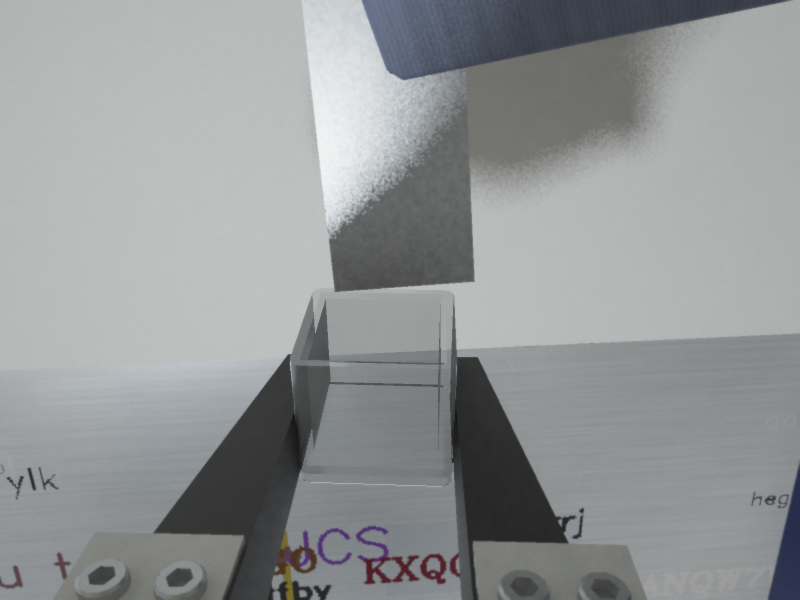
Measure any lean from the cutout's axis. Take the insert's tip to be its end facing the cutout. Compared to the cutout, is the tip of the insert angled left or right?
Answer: Right.
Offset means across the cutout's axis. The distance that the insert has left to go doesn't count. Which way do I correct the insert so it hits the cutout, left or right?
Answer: left
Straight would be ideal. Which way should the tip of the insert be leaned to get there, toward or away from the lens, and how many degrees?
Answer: Away from the lens, 9°
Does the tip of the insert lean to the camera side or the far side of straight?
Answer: It leans to the camera side, by 9°.
